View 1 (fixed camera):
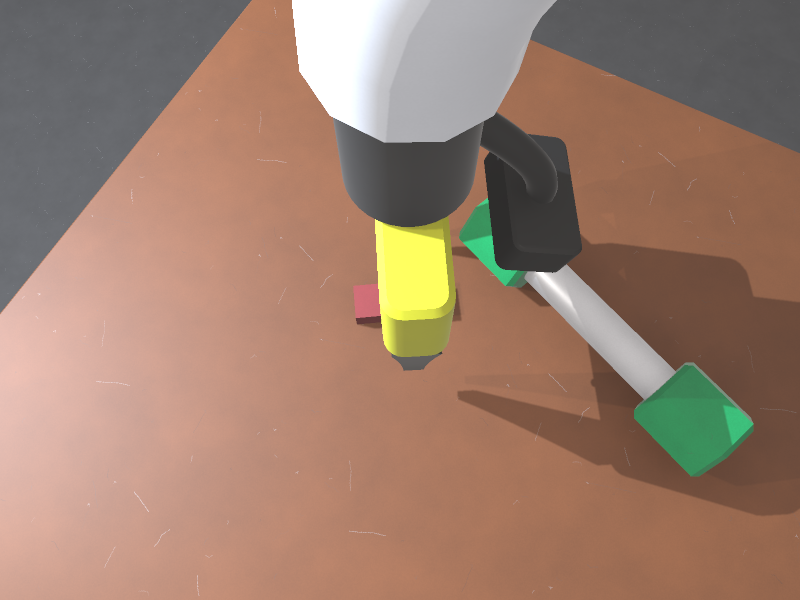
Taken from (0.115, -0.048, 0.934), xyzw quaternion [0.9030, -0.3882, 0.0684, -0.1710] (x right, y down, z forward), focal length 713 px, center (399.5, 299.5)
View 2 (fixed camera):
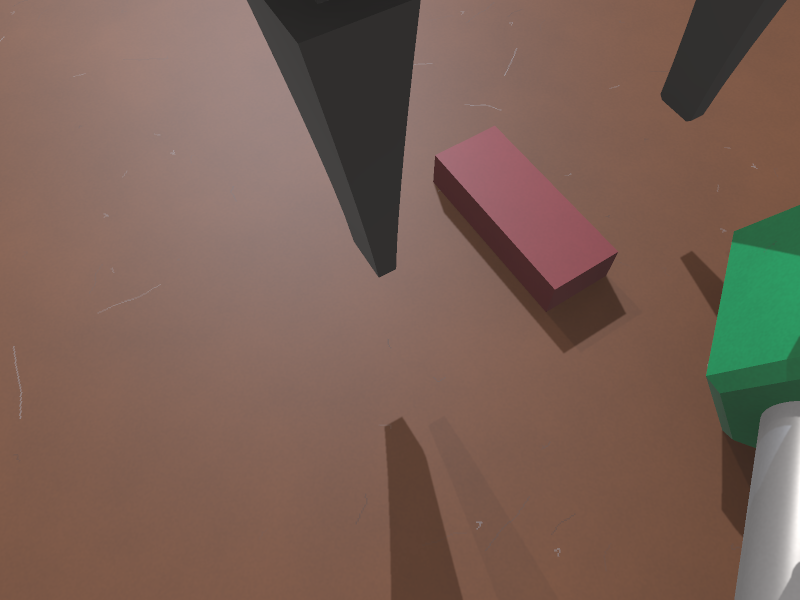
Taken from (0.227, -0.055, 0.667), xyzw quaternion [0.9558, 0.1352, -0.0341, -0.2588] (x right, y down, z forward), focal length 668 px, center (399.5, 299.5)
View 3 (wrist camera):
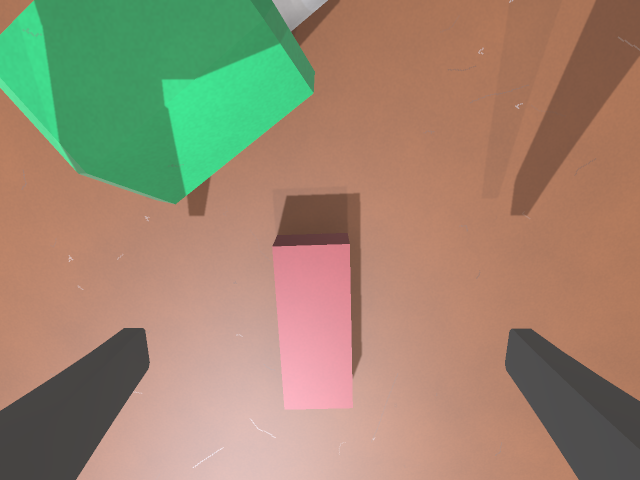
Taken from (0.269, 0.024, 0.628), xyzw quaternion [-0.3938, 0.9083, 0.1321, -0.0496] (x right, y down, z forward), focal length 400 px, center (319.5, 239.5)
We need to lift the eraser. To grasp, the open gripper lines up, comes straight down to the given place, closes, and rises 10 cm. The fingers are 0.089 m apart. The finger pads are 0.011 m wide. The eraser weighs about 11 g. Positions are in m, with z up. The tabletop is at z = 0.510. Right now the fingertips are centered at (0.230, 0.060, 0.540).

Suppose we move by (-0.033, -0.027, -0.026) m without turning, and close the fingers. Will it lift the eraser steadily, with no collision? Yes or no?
No
